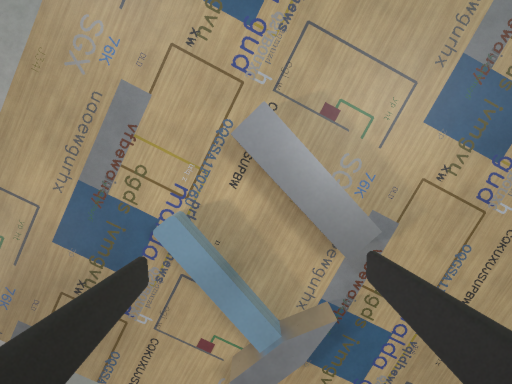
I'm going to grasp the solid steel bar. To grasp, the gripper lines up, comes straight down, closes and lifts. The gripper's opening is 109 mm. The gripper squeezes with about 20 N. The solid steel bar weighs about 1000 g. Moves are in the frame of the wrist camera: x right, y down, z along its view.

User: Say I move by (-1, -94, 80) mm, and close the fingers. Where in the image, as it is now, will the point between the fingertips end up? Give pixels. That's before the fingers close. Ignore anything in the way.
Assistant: (256, 125)

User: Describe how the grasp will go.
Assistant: It slips out as the fingers close.
